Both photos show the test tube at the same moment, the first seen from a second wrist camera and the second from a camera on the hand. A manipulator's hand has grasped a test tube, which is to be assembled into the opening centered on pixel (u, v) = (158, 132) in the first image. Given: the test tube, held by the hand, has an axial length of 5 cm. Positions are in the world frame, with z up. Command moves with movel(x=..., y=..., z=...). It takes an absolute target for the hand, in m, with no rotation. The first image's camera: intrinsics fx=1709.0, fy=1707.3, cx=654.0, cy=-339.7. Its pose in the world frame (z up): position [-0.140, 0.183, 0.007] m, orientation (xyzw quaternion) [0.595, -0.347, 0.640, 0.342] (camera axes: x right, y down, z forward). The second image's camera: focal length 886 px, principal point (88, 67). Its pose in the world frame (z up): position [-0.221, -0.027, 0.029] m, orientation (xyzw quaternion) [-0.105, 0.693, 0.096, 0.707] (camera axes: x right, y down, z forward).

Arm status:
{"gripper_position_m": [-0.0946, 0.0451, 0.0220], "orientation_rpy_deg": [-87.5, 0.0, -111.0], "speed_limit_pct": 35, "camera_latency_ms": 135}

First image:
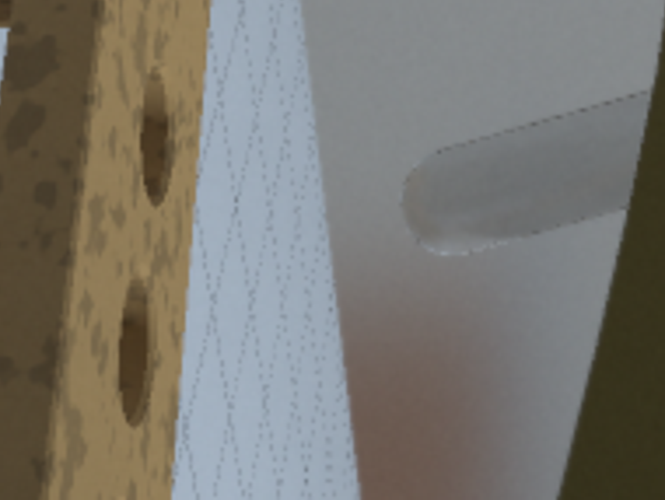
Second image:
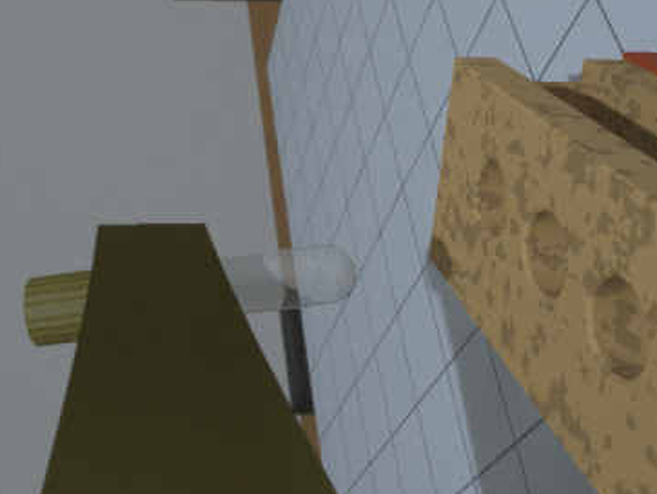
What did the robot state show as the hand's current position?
[-0.0946, 0.0451, 0.0220]

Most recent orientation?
[-87.5, 0.0, -111.0]
